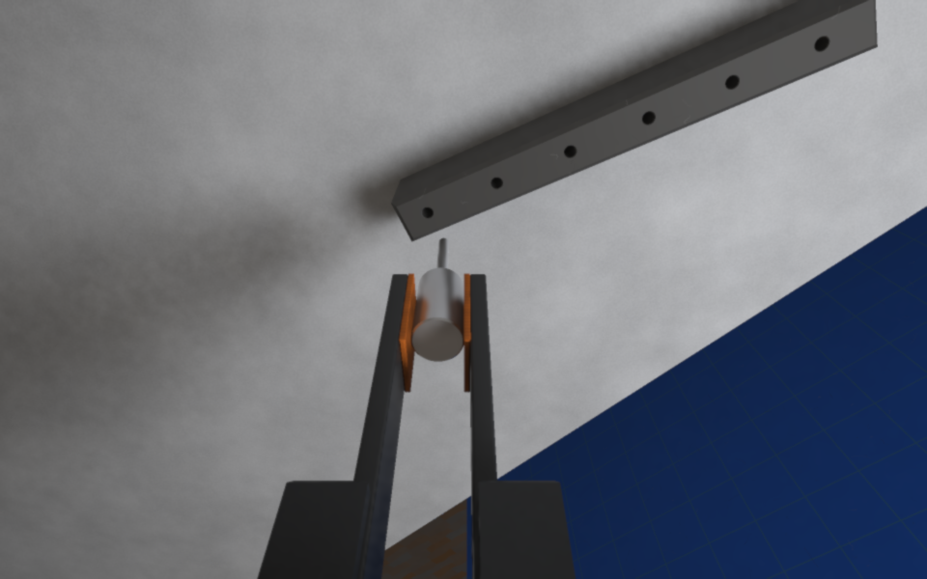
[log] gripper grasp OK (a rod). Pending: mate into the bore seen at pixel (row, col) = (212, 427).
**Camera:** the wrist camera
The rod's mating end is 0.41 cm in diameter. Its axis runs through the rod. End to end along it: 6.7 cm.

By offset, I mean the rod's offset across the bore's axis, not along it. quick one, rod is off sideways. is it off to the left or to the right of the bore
to the right
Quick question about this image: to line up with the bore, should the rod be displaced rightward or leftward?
It should be displaced leftward.
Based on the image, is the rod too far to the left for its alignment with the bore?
No
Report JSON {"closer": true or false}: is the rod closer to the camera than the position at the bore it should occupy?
{"closer": false}
